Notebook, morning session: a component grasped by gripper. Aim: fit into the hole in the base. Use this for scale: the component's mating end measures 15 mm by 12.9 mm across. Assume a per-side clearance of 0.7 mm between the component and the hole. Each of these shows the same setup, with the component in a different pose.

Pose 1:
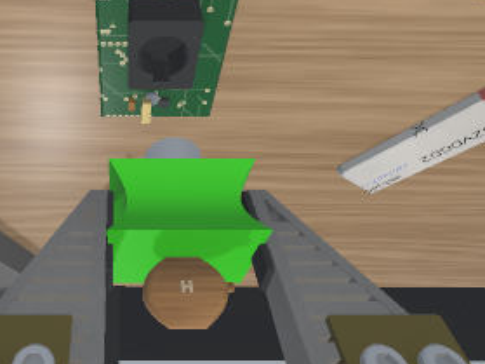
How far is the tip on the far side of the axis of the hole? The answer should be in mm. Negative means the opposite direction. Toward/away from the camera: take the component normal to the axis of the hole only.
0

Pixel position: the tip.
(172, 154)

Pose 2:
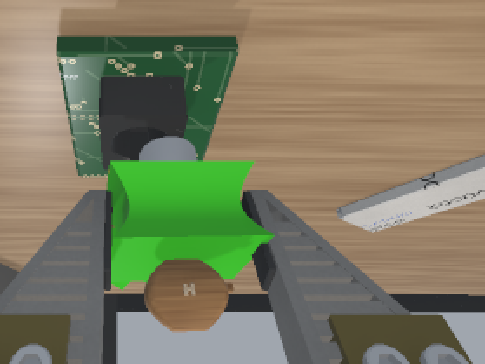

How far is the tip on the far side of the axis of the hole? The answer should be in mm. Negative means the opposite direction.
-3

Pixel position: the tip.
(166, 152)
